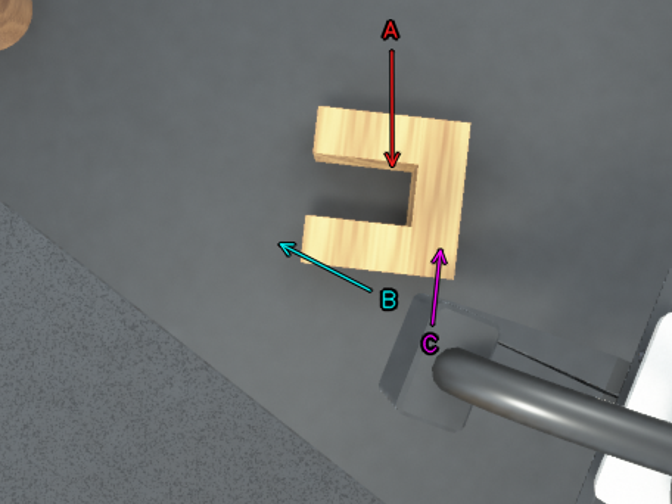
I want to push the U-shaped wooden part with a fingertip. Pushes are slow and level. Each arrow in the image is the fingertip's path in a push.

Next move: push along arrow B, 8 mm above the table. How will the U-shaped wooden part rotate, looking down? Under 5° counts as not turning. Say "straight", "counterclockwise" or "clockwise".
clockwise
